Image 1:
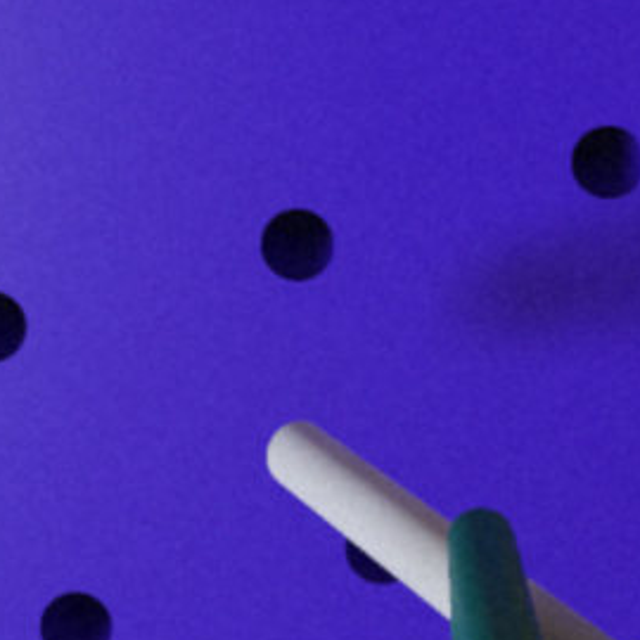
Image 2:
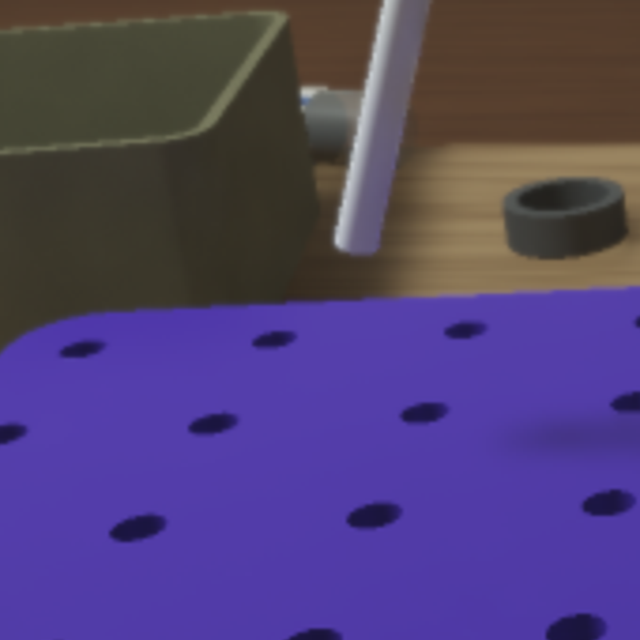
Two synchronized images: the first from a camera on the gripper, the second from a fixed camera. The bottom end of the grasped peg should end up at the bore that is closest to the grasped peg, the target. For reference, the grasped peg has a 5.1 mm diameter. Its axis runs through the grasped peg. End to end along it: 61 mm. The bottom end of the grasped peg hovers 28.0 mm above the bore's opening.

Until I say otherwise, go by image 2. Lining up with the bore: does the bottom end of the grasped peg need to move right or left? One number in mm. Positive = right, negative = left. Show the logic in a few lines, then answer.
Leading end at (356, 244), bore at (425, 413)
Gap along the axis ≈ 28.0 mm
Pushed straight in, it lands at (388, 445)
Its miss has a component of 40.9 px left
Scale that way ≈ 7.88 px/mm
Offset = 40.9 / 7.88 = 5.2 mm
Answer: 5.2

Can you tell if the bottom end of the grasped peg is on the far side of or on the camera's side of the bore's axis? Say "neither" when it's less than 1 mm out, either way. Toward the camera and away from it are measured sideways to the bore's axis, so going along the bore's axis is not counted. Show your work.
Image 2: leading end at (356, 244), bore at (425, 413)
Image 1: leading end at (298, 453), bore at (297, 244)
Let g be the gap along the axis, d the offset away from image 2's camera, and s the offset to the right in image 2
s ≈ -5.2 mm
In image 2 it looks 22.1 mm out along the axis: 0.91 g + 0.41 d = 22.1
In image 1 it looks 15.9 mm out along the axis: 0.23 g - 0.84 d - 0.49 s = 15.9
Solving: g = 28.0 mm, d = -8.2 mm
Answer: Camera's side

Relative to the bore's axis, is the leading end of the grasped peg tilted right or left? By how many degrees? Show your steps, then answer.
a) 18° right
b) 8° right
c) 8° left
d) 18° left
Leading end at (356, 244)
30 mm back along its center line: (402, 23)
If it were straight, that would be at (317, 8)
The difference has a component of 81.3 px right
At about 8.8 px/mm, that's 81.3 / 8.8 = 9.2 mm
Its back end leans asin(9.2 / 30) = 18° that way, so its leading end points left
Answer: d

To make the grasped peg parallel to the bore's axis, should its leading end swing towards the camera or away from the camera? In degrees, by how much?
Towards, 9°
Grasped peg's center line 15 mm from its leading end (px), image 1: (371, 509)
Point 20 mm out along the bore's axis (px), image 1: (298, 302)
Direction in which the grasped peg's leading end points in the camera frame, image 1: [-0.31, -0.03, 0.95]
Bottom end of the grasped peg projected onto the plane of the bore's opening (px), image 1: (296, 354)
